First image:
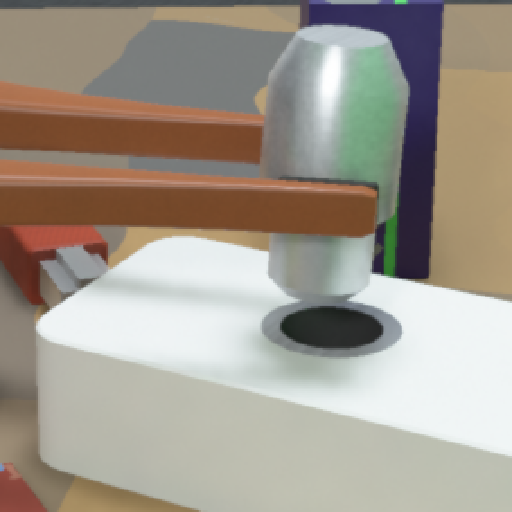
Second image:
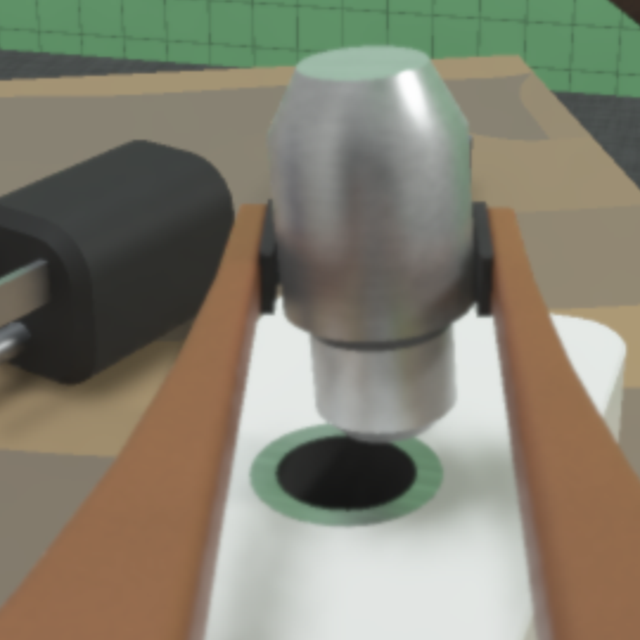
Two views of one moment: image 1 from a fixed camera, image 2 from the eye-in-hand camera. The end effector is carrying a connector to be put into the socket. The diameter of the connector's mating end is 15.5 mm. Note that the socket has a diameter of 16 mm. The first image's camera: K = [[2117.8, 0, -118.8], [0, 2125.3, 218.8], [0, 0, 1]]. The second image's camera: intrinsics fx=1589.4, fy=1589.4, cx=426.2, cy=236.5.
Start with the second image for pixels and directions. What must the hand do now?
Tilt the connector's tail end 4 deg right and 3 deg towards the camera, pivoting on its tip. Shift the connector 5 mm left and 2 mm away from the camera. Then guide it straight in.
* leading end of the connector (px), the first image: (316,291)
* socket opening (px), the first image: (331,327)
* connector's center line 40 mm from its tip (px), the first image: (342,37)
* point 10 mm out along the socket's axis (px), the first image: (333,268)
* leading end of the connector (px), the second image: (387,418)
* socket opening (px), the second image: (346,471)
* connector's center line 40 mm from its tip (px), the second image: (362,63)
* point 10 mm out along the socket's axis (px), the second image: (346,394)
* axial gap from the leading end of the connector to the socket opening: 8 mm
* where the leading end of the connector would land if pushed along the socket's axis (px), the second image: (387,481)
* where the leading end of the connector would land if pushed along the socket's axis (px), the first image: (315,338)
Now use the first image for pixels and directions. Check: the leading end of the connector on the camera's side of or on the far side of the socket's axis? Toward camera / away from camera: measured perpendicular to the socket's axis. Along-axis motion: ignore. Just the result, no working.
camera's side
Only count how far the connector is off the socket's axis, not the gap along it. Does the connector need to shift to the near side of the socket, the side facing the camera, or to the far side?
far
